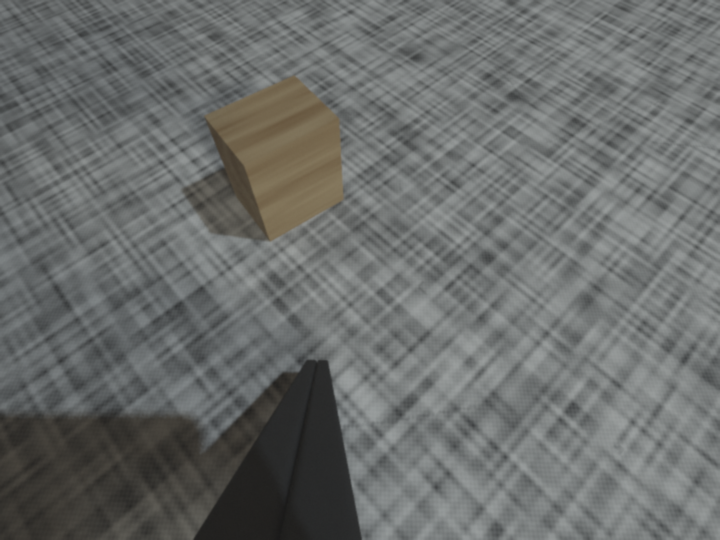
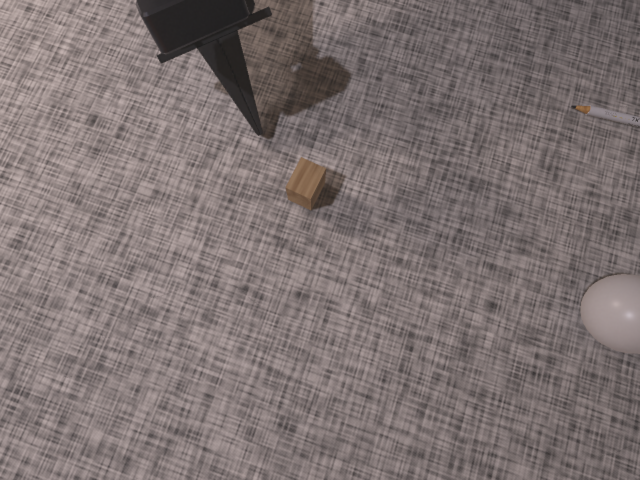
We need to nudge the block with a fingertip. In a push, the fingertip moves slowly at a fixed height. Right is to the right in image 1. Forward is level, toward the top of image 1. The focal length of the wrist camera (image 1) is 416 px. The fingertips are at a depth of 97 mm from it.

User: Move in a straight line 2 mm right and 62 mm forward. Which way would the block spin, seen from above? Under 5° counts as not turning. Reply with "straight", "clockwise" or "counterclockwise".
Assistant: counterclockwise

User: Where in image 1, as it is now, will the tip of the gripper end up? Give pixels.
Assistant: [335, 178]
